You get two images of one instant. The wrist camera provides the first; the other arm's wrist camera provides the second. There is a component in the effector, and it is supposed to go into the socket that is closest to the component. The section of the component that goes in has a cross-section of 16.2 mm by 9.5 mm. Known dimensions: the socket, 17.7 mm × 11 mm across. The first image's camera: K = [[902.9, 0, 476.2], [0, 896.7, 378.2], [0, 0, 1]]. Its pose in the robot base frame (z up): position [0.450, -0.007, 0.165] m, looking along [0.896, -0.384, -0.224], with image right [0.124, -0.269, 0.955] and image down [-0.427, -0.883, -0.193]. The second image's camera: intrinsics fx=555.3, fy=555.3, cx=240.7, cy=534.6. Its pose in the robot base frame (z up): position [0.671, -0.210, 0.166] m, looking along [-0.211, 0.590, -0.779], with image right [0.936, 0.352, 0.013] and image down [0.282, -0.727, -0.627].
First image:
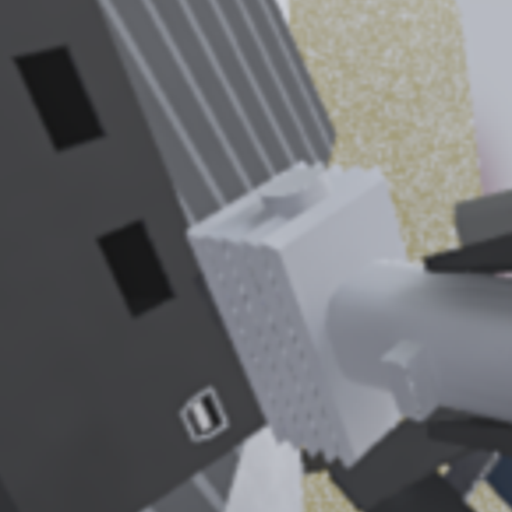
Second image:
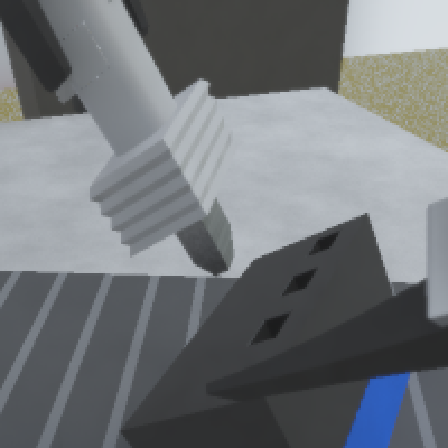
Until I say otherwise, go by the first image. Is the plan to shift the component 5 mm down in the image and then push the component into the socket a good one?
Not yet. That move goes the wrong way. Swing the component's back end 8° up in the image and 3° toward the camera, pivoting on its leading end. Roll it 6° clockwise, as seen from its back end. Shift the component 5 mm up in the image. Then push it straight in.
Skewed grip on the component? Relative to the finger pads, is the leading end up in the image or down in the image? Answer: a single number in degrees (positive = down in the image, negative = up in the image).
-10
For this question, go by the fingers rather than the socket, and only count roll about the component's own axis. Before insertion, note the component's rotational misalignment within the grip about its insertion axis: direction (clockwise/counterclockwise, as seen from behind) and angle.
Counterclockwise, 32°
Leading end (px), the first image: [210, 291]
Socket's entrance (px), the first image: [138, 269]
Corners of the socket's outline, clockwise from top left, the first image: [96, 238], [142, 219], [176, 297], [133, 318]
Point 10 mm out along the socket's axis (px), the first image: [164, 267]
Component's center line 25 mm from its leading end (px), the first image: [302, 309]
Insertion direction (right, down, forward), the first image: [-0.77, -0.04, 0.63]
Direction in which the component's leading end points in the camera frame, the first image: [-0.80, -0.18, 0.57]
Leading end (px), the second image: [225, 265]
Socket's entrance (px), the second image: [269, 328]
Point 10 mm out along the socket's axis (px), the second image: [257, 301]
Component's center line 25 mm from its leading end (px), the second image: [180, 189]
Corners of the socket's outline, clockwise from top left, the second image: [264, 320], [290, 311], [274, 337], [247, 345]
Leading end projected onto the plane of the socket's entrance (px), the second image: [259, 337]
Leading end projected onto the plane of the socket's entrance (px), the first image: [138, 294]
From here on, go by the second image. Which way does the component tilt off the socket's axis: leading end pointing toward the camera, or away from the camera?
Away
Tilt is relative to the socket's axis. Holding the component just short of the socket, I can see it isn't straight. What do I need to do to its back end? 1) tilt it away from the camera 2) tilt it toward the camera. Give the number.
1
